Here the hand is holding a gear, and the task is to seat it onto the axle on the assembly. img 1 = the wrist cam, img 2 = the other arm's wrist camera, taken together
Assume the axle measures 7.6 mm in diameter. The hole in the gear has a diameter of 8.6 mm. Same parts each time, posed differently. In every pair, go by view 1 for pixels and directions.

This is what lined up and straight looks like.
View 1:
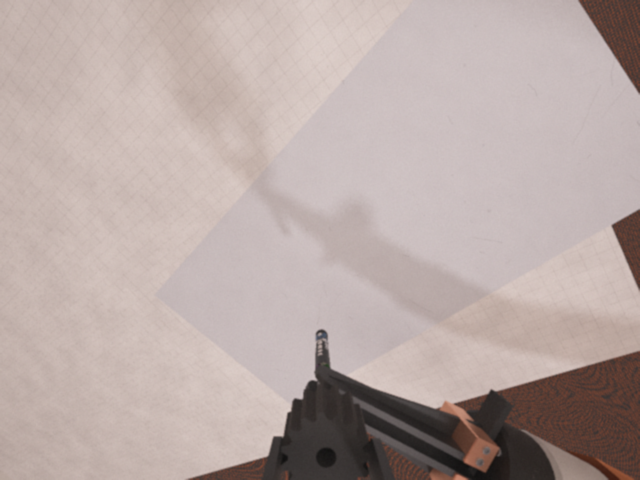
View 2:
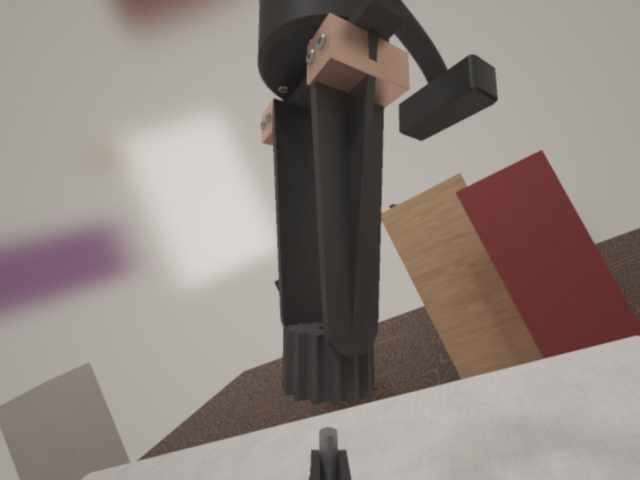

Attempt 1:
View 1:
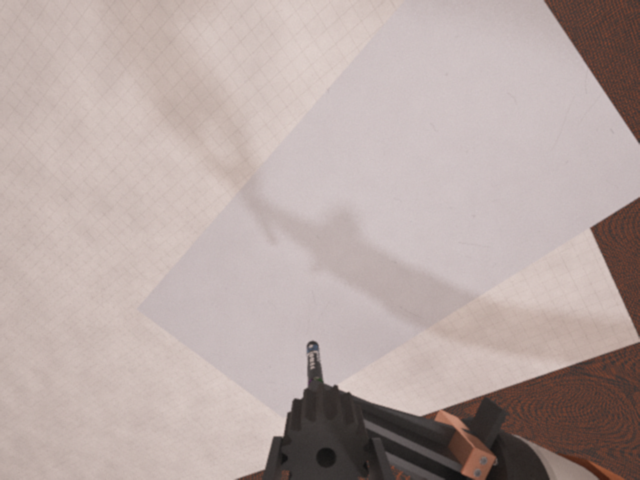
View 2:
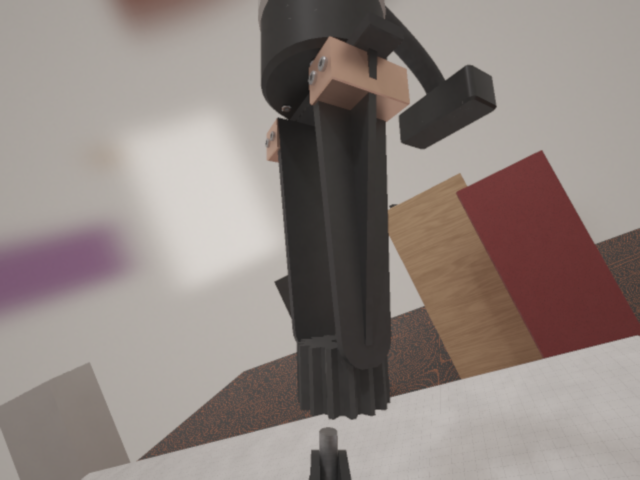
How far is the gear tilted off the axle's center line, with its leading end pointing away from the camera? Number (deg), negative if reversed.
-1
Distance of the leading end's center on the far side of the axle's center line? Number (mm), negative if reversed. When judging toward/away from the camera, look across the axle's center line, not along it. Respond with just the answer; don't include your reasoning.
-5.8
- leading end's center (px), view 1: [324, 421]
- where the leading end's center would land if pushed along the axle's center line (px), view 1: [323, 408]

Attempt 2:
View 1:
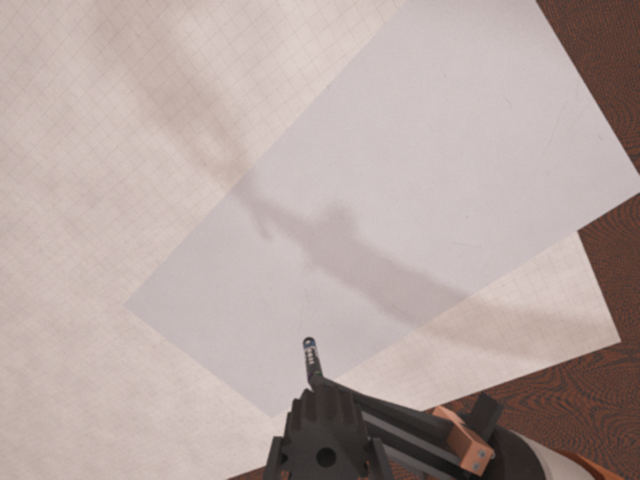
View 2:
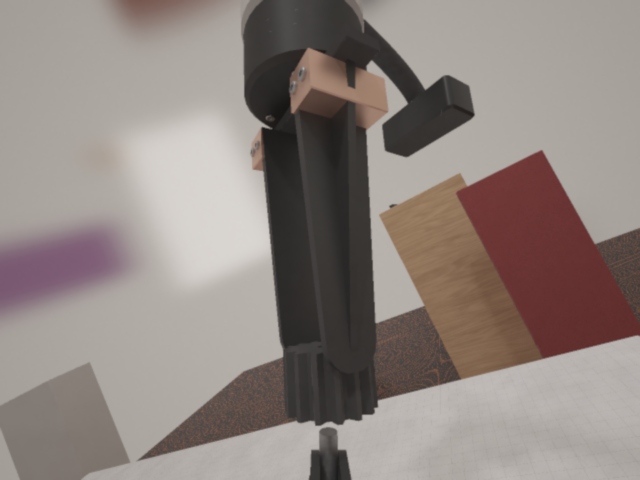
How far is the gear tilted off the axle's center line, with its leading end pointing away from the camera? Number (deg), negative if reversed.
0
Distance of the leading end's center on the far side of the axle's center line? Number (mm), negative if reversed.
-1.1
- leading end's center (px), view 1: [324, 421]
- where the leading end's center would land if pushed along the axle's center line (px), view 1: [322, 410]

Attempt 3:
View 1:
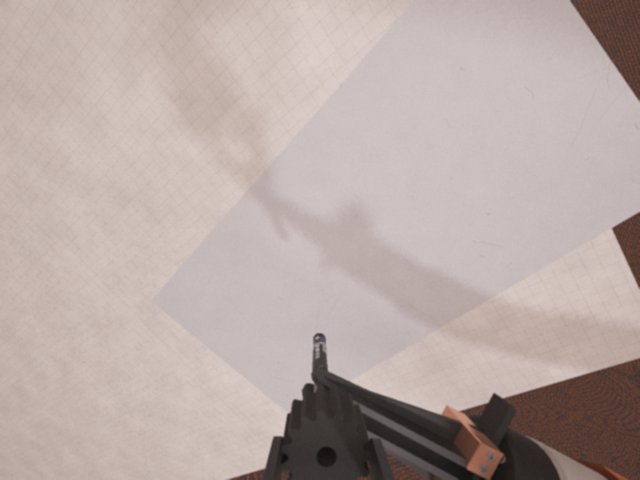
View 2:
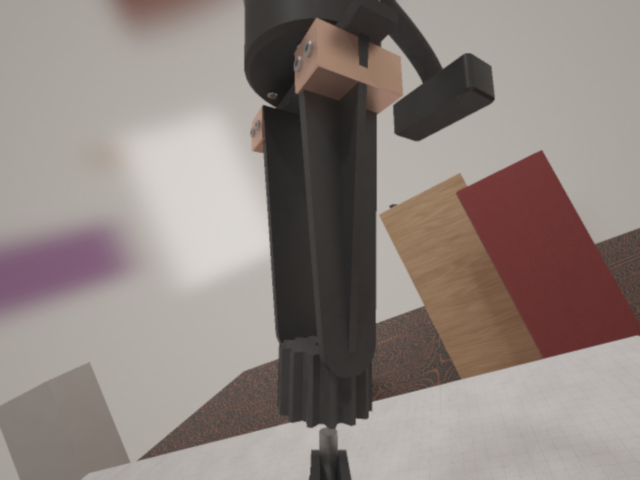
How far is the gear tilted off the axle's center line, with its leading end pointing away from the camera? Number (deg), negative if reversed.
0
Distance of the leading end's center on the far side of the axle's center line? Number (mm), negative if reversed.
2.9
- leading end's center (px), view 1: [324, 422]
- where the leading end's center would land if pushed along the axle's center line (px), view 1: [324, 410]

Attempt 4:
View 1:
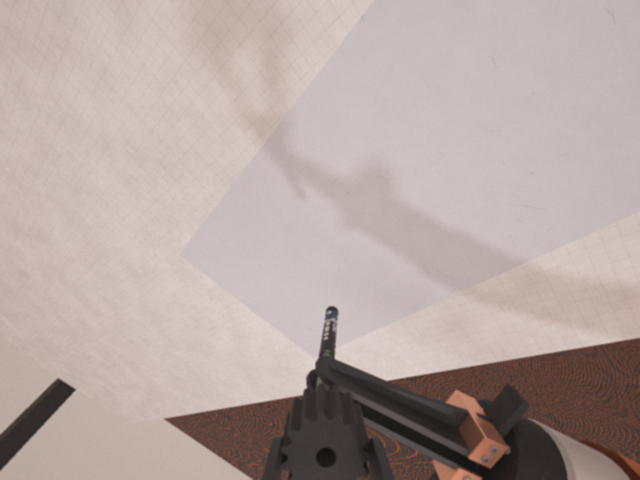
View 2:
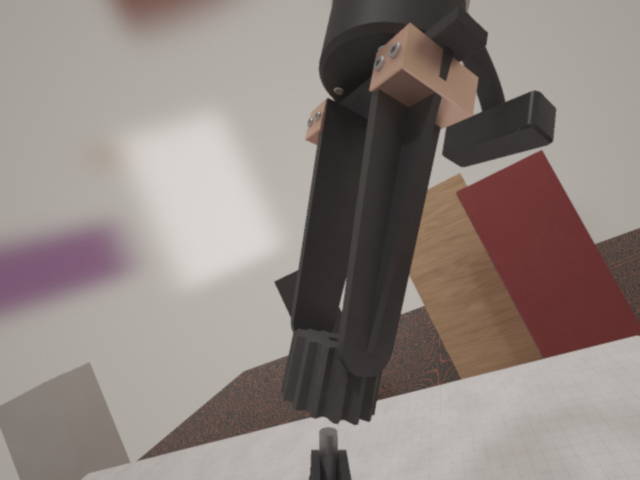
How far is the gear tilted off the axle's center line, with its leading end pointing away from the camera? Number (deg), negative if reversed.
11
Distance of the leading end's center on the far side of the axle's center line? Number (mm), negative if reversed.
1.9
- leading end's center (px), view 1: [324, 421]
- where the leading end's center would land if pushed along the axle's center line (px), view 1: [326, 402]
